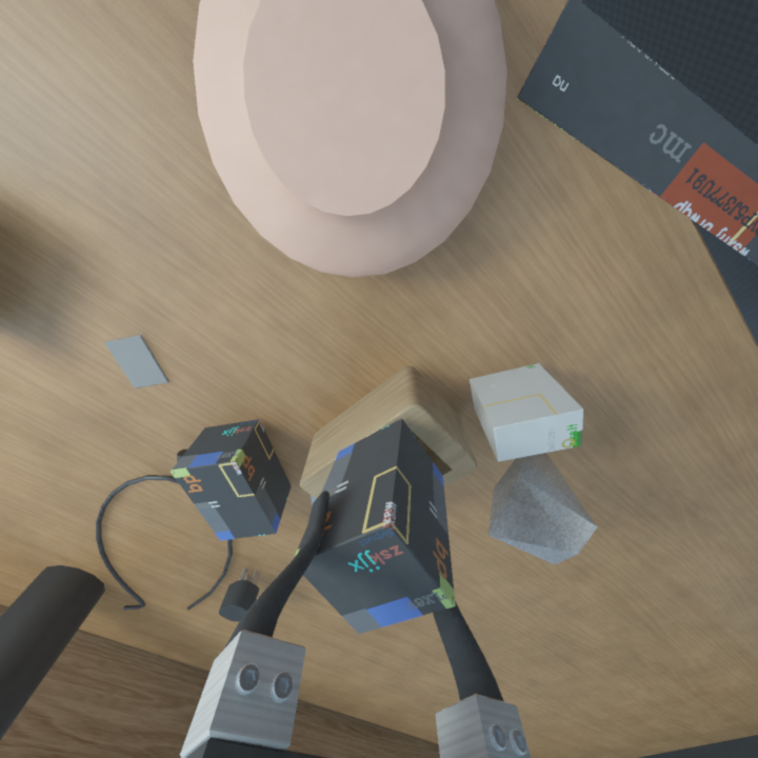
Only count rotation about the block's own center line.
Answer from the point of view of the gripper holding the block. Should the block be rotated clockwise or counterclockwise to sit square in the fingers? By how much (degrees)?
counterclockwise, 23 degrees
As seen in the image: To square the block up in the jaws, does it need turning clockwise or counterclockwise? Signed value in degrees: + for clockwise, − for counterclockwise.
-23
